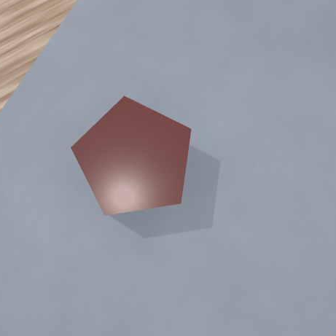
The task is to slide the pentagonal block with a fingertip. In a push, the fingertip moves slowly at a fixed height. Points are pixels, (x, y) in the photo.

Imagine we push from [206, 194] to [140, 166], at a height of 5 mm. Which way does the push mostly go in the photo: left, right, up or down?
left

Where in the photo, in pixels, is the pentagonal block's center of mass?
[133, 161]

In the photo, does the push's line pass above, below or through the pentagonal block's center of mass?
Through it

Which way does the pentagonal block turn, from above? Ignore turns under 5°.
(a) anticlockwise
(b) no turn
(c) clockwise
b
